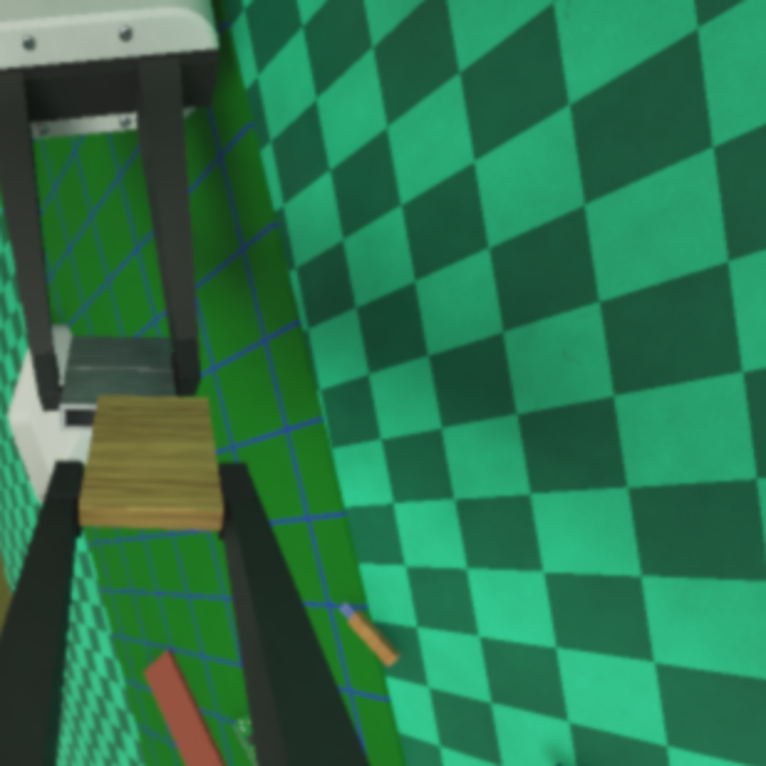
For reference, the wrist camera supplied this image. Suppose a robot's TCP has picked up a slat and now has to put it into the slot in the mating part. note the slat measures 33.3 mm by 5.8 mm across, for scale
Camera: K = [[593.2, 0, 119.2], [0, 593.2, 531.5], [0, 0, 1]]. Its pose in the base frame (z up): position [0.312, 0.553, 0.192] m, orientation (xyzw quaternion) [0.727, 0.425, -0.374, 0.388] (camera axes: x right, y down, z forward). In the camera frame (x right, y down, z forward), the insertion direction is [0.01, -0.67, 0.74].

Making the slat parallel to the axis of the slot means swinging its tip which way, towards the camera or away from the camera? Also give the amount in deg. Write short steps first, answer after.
If it were straight, the slat would be seen about 30° from end-on
It's seen about 27° from end-on
Its rear end leans 30 - 27 = 3° towards the camera, so its tip points away from the camera
Answer: Towards, 3°
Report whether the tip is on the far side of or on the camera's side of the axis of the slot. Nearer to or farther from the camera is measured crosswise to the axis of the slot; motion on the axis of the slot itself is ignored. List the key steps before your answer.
Tip at (152, 404), slot at (118, 419)
Gap along the axis ≈ 3.7 mm
Pushed straight in, it lands at (152, 398)
Its miss has a component of 20.2 px towards the camera
Scale that way ≈ 2.77 px/mm
Offset = 20.2 / 2.77 = 7.3 mm
Answer: Camera's side
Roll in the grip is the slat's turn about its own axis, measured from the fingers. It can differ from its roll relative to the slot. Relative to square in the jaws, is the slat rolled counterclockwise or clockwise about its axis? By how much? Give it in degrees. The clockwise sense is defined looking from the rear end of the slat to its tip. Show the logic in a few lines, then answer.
Across its tip, its midline runs from (98, 403) to (206, 406)
Square in the fingers, that would run from (98, 403) to (206, 406)
So it's rolled about 0°
Answer: 0°
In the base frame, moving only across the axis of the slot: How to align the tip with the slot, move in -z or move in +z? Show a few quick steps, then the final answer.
Move right ≈ -10.9 mm, along [0.36, 0.35, -0.86]
Move away from the camera ≈ 7.3 mm, along [0.54, -0.83, -0.12]
z: -10.9 × -0.86 + 7.3 × -0.12 = 8.5 mm
Answer: +z
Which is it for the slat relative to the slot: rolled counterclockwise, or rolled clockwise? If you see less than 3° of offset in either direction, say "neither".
neither
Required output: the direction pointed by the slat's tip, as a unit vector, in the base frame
[-0.71, -0.46, -0.53]
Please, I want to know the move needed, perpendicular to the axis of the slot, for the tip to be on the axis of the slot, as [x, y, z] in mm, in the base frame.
[0.0, -9.9, 8.5]
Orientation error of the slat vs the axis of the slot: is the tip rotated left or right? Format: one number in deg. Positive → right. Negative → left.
2
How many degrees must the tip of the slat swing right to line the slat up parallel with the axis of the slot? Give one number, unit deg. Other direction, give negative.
-2
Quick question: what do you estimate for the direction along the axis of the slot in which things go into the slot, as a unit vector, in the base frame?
[-0.76, -0.42, -0.49]
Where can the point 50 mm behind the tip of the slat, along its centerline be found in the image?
(150, 498)
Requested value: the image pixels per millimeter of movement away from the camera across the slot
2.7
